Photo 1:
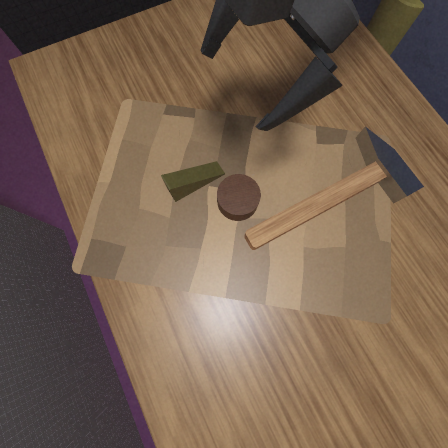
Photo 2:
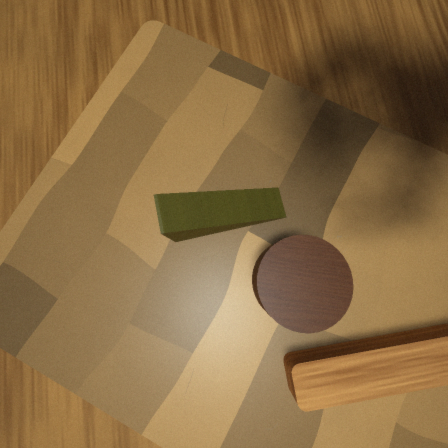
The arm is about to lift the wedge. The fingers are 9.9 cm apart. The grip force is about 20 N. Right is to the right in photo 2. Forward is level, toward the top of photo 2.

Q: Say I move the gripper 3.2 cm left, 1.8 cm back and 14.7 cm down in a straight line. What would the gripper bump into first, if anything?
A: The cylinder
